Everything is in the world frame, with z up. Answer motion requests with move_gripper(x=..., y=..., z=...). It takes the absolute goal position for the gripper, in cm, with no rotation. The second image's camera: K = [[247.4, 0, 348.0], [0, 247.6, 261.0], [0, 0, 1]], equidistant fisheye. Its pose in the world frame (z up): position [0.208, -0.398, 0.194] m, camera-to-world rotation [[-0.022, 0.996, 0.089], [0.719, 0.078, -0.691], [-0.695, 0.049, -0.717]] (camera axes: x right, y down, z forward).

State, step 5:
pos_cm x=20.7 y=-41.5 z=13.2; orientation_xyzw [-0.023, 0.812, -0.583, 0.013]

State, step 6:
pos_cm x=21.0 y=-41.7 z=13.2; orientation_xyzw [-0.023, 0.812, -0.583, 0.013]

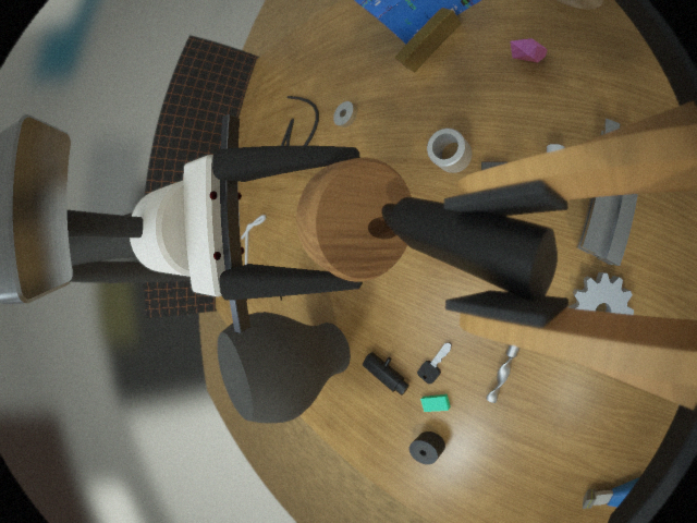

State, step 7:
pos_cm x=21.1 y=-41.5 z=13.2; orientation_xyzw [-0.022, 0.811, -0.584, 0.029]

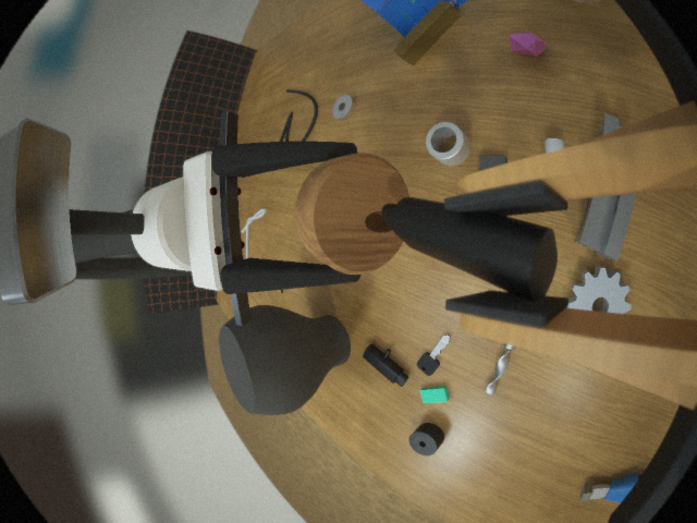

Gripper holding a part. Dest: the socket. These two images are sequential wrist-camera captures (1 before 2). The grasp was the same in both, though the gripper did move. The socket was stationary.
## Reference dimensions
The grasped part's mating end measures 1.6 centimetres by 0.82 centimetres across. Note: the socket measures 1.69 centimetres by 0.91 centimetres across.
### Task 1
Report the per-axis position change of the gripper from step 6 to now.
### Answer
x=0.1 y=0.2 z=0.0

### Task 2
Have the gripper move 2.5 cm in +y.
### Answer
move_gripper(x=21.1, y=-39.0, z=13.2)
